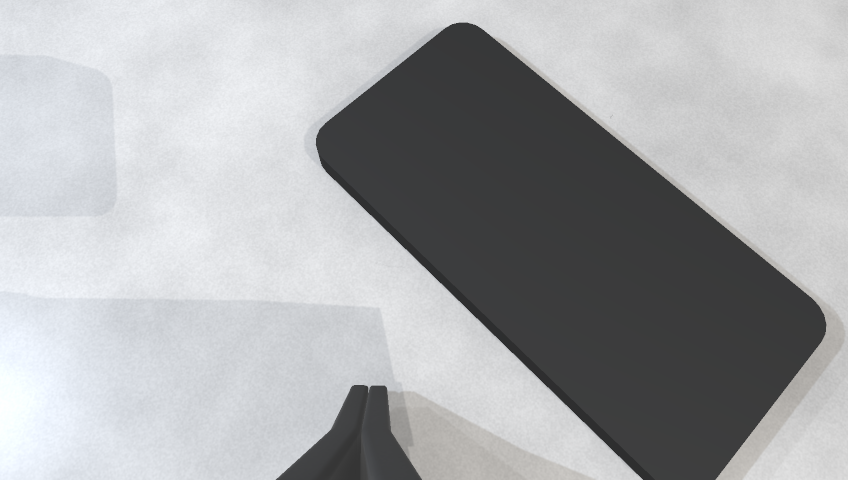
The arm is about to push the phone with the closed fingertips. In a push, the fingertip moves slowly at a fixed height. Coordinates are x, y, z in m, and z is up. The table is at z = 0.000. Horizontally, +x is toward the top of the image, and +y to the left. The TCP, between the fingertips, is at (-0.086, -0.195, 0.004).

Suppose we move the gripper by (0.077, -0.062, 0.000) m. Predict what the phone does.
It slides, and turns clockwise by about 35° (seen from above).

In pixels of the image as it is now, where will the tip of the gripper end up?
(569, 170)

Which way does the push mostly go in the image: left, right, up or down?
up
